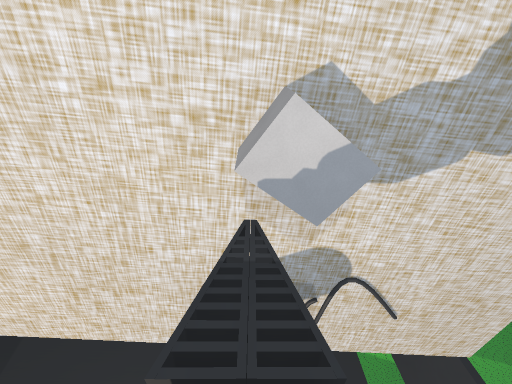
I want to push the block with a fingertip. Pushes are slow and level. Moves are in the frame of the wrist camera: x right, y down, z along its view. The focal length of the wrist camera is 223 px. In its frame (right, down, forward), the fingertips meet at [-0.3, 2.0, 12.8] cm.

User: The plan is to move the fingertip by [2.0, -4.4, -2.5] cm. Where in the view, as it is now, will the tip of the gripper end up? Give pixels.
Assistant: [291, 139]

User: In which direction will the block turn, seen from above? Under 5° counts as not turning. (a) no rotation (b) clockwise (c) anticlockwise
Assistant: b

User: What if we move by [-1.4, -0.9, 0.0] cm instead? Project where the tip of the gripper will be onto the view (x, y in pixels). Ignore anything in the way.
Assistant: [225, 211]

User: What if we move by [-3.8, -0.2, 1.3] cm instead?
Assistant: [190, 219]
